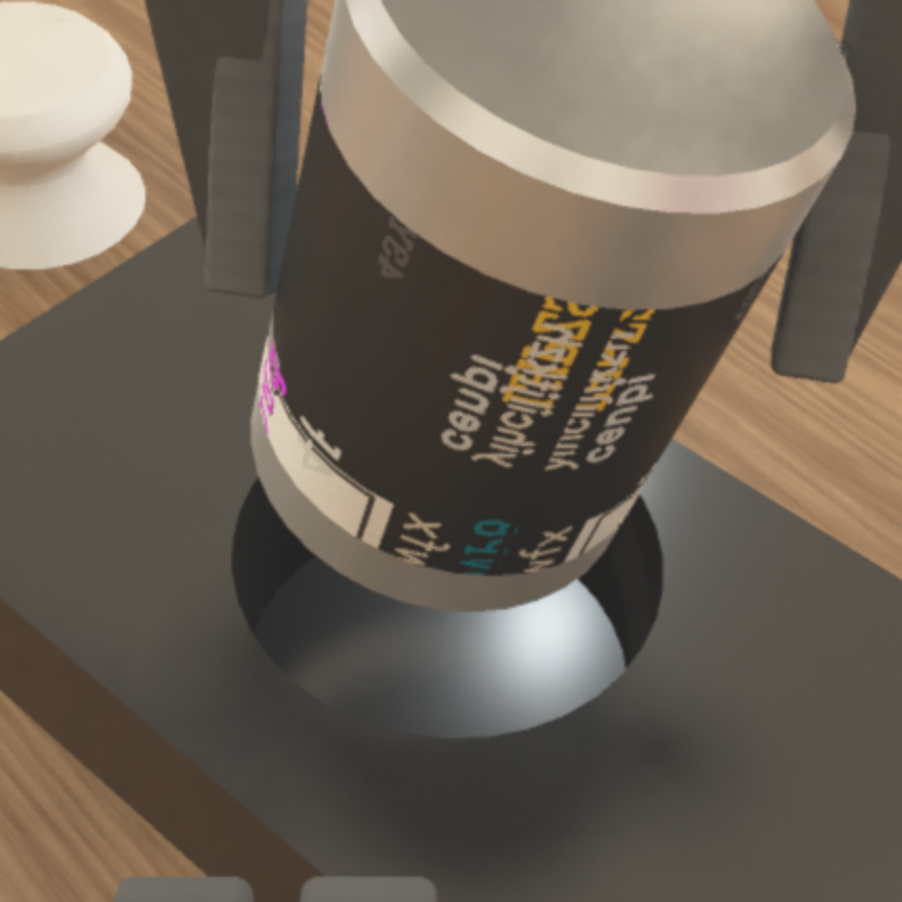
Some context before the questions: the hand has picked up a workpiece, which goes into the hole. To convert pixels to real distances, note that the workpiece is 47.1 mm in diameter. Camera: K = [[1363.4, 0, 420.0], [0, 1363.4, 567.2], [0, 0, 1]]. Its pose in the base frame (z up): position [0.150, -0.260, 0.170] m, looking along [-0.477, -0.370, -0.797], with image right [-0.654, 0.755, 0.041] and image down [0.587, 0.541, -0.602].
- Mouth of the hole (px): (448, 549)
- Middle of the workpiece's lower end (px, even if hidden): (437, 459)
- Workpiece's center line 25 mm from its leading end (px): (491, 320)
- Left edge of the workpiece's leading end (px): (267, 423)
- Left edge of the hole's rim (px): (234, 531)
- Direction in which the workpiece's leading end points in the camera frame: [-0.23, 0.55, 0.81]
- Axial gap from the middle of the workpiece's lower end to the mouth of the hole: 10 mm
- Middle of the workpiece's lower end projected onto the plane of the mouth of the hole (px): (433, 508)
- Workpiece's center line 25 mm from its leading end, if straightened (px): (449, 308)
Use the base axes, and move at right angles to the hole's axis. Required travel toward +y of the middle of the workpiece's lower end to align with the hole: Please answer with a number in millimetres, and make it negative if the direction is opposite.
6
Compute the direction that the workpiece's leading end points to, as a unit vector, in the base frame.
[0.09, -0.17, -0.98]
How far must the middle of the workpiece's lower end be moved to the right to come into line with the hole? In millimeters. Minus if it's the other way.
2
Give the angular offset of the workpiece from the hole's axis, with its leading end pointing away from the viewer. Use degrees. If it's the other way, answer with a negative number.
2
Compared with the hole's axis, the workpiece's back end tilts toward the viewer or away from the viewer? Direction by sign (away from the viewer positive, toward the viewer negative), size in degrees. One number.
-2
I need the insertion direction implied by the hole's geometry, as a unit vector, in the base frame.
[0.00, 0.00, -1.00]
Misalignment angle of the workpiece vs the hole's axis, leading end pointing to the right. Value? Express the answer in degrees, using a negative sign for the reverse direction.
-11
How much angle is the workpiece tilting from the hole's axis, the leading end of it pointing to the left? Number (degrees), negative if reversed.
11
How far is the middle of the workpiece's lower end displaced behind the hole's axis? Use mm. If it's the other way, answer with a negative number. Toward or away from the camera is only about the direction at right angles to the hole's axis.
6
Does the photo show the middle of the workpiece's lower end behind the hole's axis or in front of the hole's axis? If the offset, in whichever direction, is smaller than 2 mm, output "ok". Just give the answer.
Behind
